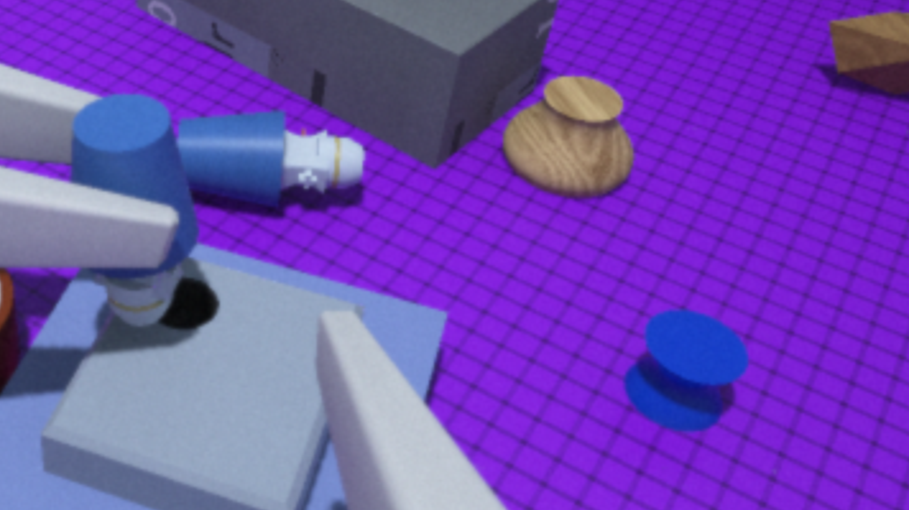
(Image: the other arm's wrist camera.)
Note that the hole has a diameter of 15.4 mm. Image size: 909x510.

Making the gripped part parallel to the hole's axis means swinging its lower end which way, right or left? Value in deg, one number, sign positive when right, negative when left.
-4

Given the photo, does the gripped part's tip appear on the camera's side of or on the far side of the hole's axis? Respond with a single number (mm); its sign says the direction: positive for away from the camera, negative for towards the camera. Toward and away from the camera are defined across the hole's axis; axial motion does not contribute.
-3

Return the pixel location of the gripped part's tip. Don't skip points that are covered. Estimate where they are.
(141, 309)

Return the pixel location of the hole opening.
(183, 302)

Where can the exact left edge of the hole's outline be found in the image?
(150, 302)

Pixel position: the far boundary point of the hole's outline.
(183, 279)

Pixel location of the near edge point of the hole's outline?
(183, 327)

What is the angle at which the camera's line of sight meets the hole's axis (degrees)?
43°

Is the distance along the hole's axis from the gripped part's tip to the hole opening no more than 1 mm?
Yes

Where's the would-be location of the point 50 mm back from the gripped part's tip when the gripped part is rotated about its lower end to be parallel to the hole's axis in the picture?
(141, 141)

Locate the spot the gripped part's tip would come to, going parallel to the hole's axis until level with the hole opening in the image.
(141, 311)
